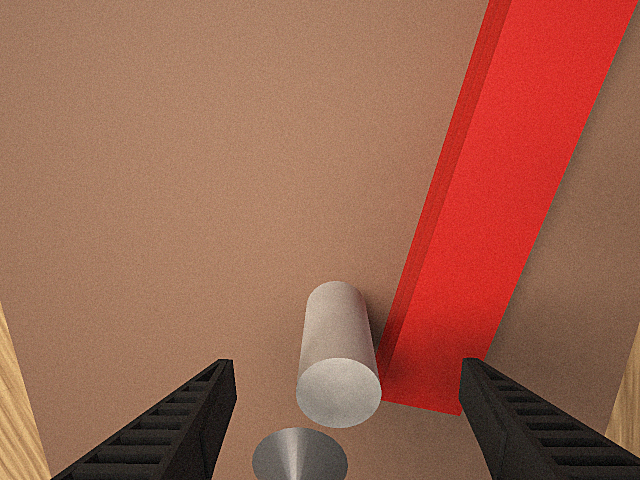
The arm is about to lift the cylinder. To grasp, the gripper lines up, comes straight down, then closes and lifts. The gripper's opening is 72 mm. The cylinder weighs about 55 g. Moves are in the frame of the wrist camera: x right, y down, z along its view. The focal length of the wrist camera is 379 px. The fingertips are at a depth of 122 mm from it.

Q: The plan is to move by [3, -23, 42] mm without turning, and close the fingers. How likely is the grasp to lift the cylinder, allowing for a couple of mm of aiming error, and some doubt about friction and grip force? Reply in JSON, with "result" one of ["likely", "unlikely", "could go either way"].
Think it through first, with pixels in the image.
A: Open fingertips: [263, 289] and [430, 287]
Their height above the table: 42 mm
Way in: clear.
Between the pads: nothing. They close 8 mm to the side of it.
Answer: {"result": "unlikely"}

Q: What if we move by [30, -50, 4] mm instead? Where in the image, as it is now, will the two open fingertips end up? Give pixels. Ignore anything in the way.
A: [326, 223] and [545, 220]

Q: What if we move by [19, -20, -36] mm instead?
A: [284, 348] and [605, 347]

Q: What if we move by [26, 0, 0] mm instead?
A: [315, 379] and [541, 378]

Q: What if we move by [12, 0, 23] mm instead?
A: [280, 357] and [469, 356]

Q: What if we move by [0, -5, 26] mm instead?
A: [249, 341] and [435, 340]

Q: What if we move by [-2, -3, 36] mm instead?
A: [250, 339] and [423, 338]
